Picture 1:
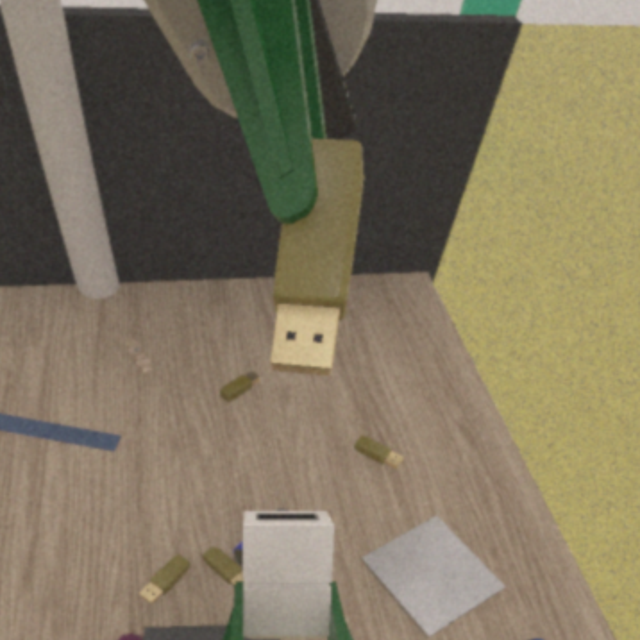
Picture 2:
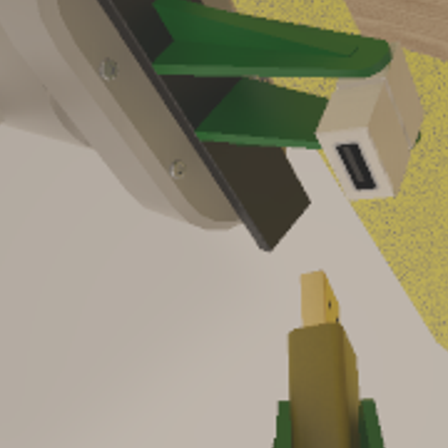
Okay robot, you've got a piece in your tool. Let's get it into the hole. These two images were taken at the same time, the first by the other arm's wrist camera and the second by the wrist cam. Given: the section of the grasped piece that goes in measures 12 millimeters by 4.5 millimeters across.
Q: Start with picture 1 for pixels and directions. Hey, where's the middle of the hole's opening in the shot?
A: [287, 517]
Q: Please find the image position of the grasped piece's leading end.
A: [301, 370]
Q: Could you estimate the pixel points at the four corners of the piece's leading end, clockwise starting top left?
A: [270, 363], [331, 369], [330, 376], [272, 371]
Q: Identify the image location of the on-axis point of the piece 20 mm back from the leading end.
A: [314, 269]
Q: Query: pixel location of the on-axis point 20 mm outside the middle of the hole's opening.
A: [289, 421]
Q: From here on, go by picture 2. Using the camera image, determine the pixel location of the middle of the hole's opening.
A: [356, 167]
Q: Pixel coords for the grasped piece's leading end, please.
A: [320, 289]
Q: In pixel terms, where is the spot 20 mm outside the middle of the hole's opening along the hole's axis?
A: [328, 241]
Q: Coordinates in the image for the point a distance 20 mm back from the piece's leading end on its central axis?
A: [324, 383]
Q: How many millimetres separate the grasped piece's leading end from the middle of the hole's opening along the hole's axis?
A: 29.9 mm
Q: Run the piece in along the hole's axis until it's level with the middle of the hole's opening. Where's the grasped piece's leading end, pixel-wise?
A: [362, 174]
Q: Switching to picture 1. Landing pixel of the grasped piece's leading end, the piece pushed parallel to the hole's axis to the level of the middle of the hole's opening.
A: [296, 516]
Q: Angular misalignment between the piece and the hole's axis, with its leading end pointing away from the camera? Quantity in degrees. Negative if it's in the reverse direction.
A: -18
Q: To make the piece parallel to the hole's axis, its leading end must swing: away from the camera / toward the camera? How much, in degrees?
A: away, 18°
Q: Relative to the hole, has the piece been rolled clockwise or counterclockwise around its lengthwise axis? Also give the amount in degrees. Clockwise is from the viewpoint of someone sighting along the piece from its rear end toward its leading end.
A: clockwise, 8°
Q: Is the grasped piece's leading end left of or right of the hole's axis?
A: right
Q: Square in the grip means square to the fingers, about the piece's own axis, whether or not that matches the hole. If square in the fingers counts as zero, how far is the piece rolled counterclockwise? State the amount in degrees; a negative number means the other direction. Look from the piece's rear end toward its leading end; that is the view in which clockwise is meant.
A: 17
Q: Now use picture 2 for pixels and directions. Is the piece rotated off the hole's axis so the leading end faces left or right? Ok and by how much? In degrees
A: left, 19°
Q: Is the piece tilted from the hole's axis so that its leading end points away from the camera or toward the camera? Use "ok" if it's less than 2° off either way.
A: away
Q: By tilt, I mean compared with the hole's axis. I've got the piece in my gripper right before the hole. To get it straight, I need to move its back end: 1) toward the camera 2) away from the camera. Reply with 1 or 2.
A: 2
